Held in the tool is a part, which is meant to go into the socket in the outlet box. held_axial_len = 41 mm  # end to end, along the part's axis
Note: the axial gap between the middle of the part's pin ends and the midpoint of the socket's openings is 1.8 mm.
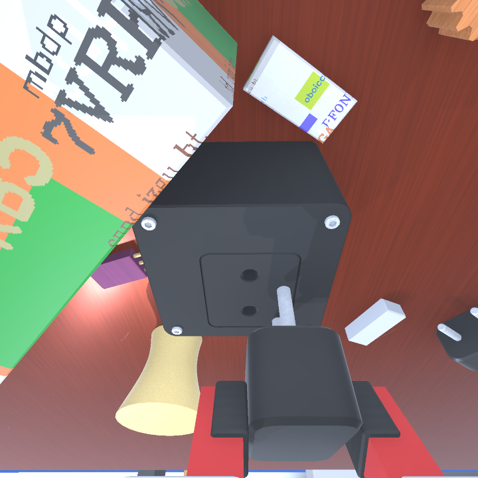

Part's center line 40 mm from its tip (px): [296, 440]

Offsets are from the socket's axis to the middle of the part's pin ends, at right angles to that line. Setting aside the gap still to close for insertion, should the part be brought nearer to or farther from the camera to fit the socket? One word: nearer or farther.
nearer

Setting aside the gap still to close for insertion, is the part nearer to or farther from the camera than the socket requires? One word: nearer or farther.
farther

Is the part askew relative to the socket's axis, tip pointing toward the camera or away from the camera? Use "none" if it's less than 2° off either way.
Toward

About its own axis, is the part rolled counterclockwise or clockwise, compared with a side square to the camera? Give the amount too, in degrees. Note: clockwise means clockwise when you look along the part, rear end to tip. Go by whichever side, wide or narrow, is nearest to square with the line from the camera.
Clockwise, 10°
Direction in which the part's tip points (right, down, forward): [0.00, -0.69, 0.72]
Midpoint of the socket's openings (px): [249, 294]

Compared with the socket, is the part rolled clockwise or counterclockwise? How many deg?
Clockwise, 1°
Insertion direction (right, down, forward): [0.00, -0.64, 0.77]
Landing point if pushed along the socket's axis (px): [279, 301]
